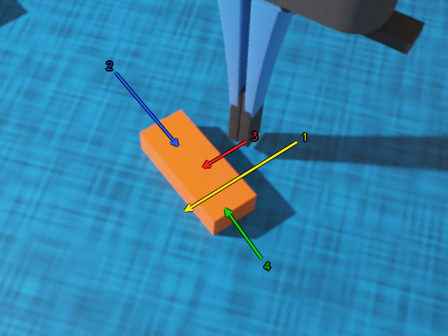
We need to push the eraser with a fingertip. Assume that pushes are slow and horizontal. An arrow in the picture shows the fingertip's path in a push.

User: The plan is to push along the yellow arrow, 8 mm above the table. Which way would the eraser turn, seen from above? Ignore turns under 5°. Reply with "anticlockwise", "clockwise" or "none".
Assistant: clockwise
